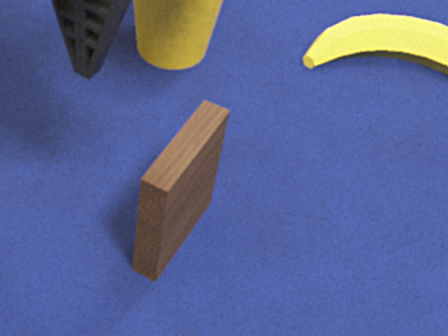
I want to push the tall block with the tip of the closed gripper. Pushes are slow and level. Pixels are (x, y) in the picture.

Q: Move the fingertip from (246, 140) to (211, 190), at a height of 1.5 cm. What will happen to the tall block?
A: It slides along with almost no turn.
